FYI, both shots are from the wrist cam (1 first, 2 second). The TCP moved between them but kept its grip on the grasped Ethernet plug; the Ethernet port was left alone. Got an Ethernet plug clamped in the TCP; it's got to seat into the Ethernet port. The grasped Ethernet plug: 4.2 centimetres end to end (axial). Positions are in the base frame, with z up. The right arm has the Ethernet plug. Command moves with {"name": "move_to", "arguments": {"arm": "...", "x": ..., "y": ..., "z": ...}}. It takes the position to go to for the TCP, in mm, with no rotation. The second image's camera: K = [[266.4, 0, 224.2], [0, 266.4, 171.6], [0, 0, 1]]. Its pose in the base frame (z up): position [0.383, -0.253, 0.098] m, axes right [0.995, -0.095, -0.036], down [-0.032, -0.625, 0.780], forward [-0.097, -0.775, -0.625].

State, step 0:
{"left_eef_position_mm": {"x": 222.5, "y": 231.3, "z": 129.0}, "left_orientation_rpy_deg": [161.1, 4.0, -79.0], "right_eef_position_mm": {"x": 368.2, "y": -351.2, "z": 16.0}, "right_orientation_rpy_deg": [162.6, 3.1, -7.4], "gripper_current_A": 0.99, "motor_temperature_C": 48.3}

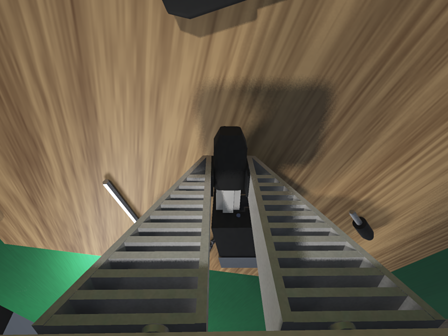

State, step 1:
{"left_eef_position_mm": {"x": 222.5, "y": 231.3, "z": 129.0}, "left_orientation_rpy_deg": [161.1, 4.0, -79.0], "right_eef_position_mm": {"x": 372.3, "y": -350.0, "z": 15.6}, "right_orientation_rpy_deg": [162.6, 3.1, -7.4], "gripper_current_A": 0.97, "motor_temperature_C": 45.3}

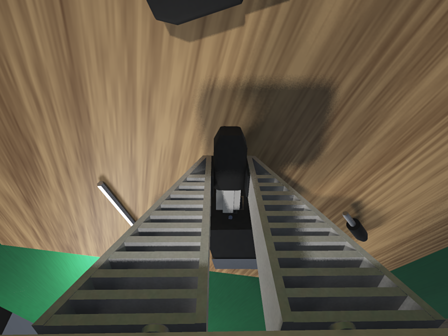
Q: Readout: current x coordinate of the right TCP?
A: 372.3
